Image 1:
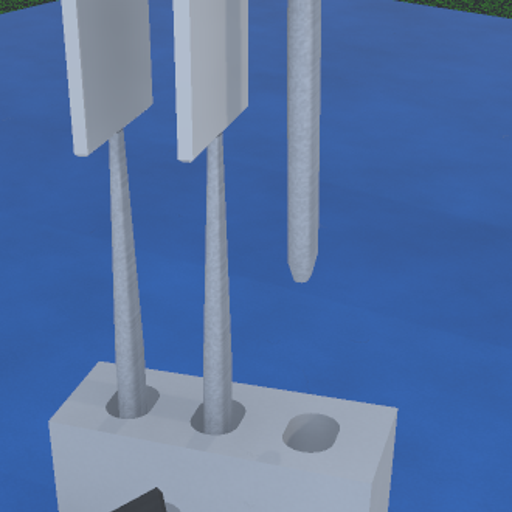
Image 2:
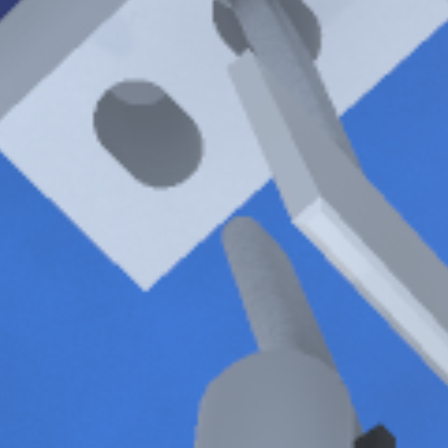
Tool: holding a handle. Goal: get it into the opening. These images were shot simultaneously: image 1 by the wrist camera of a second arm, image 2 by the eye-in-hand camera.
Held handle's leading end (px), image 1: (303, 276)
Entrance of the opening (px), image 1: (311, 432)
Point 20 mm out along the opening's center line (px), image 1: (315, 340)
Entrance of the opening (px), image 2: (149, 134)
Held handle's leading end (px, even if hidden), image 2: (251, 239)
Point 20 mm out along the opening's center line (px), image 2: (163, 189)
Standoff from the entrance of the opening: 29 mm
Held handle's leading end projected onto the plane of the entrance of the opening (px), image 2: (220, 155)
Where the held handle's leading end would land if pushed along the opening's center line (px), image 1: (298, 408)
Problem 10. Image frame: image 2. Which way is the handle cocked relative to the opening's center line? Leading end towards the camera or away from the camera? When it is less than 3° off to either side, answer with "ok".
ok
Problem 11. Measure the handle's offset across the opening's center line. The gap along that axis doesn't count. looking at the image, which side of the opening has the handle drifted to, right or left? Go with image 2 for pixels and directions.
right
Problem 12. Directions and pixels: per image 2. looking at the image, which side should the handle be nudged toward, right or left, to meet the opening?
left
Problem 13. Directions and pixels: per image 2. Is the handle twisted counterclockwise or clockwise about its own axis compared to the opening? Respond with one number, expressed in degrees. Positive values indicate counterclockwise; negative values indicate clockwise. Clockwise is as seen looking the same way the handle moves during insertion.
-1
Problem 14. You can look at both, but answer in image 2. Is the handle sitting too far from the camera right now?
Yes
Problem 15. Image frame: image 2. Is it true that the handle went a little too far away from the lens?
Yes
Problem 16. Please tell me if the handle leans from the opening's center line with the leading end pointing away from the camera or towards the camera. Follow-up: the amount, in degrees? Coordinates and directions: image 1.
1° away
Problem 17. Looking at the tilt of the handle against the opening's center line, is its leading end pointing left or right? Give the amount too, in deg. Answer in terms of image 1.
2° right
